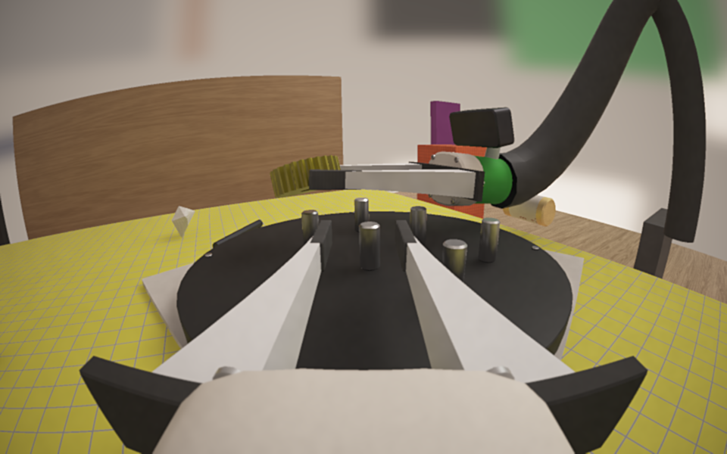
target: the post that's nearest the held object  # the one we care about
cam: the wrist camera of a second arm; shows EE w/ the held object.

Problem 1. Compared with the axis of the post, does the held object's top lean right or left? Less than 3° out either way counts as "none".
Left
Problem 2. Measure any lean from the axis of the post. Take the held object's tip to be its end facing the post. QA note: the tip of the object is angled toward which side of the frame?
Right
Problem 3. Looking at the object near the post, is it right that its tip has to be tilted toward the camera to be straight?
No
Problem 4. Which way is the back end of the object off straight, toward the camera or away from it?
Away from the camera, by 14°.
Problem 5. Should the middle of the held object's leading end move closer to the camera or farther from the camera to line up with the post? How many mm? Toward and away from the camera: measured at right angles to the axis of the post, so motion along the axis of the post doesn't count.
Can't tell exactly from this view: probably between 9.0 mm closer and 5.0 mm farther. I'd look again from closer, or from another side.
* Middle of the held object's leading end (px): (309,189)
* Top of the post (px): (309,211)
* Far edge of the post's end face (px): (309,209)
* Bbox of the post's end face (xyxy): [302, 209, 316, 213]
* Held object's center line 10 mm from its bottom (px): (306,176)
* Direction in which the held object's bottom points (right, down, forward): [0.23, 0.97, 0.07]
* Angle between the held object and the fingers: 101°
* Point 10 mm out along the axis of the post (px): (308,197)
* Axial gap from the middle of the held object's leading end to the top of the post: 16.1 mm
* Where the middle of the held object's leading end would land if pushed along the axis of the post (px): (310,211)
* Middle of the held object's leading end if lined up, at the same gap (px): (308,189)
